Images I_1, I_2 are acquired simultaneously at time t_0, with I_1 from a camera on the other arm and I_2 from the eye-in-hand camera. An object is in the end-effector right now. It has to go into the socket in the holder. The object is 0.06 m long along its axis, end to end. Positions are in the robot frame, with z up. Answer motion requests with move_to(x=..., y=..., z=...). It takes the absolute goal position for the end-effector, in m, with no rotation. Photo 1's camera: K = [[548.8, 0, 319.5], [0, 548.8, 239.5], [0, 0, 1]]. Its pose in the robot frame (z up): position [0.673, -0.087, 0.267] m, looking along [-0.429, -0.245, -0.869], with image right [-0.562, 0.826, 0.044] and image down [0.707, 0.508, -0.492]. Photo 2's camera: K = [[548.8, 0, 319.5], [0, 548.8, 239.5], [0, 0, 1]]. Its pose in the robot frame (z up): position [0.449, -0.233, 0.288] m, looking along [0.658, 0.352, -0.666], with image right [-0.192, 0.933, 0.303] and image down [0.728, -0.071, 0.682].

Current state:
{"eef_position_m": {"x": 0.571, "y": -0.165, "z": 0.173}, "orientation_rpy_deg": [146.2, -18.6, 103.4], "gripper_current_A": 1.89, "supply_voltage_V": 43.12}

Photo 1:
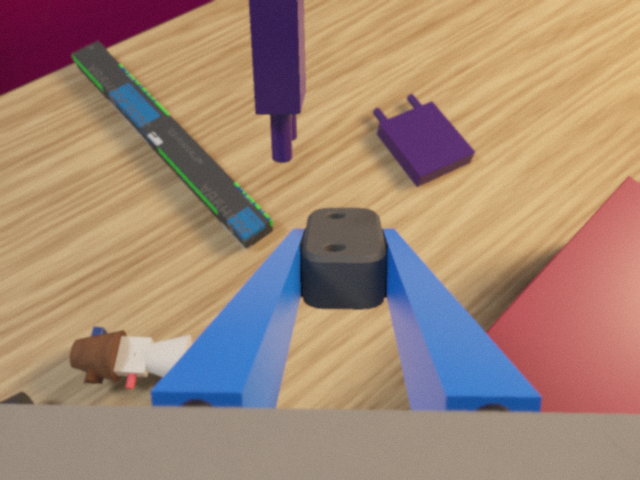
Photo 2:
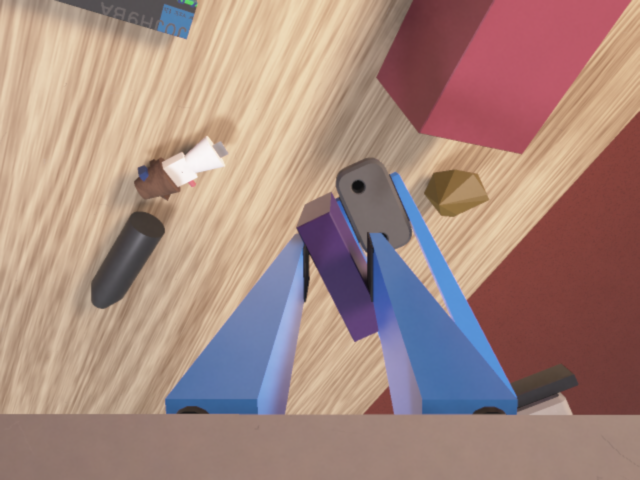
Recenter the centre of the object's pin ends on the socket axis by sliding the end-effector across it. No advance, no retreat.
move_to(x=0.564, y=-0.153, z=0.174)
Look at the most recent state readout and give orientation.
[146.2, -18.6, 103.4]
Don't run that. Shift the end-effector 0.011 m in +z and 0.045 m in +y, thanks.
move_to(x=0.571, y=-0.120, z=0.184)
